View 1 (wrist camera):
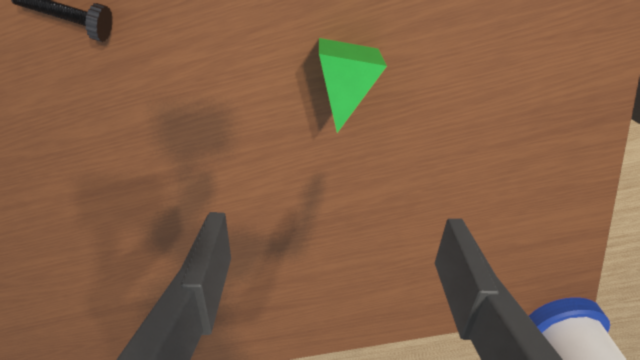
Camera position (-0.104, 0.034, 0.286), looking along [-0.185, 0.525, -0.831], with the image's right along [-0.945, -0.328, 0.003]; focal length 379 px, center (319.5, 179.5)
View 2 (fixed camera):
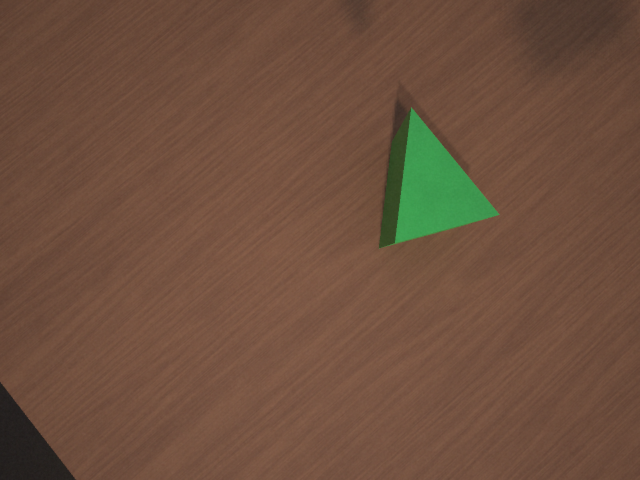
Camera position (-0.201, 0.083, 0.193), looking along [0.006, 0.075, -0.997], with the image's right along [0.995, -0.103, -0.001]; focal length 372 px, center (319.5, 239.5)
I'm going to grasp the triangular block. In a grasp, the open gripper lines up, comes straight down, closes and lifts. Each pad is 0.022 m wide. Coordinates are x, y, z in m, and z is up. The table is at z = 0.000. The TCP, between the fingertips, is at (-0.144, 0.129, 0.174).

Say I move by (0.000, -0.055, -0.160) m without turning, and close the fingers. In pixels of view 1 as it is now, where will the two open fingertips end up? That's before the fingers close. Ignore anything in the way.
(292, 15) and (417, 20)

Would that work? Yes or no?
No
